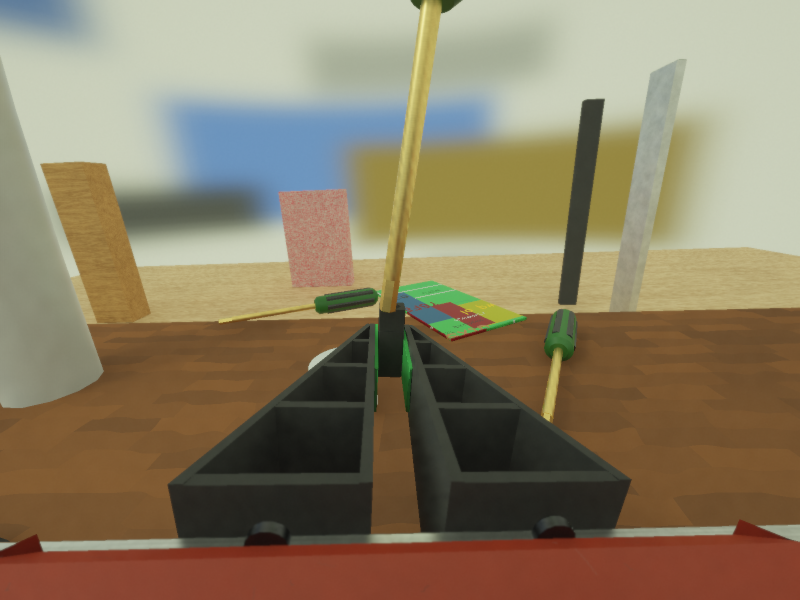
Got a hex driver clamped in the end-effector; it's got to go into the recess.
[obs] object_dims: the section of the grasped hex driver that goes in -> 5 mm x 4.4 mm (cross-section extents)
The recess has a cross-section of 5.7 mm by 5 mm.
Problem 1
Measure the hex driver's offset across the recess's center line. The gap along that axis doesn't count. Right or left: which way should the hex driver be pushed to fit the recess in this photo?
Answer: It should be pushed to the right.
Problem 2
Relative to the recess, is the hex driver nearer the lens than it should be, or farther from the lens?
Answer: Nearer
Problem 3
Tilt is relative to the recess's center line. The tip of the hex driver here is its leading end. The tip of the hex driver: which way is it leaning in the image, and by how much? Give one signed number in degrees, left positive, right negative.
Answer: 5°
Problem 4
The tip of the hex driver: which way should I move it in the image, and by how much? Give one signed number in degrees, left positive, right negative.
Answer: -5°
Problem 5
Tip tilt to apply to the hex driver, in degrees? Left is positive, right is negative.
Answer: -5°
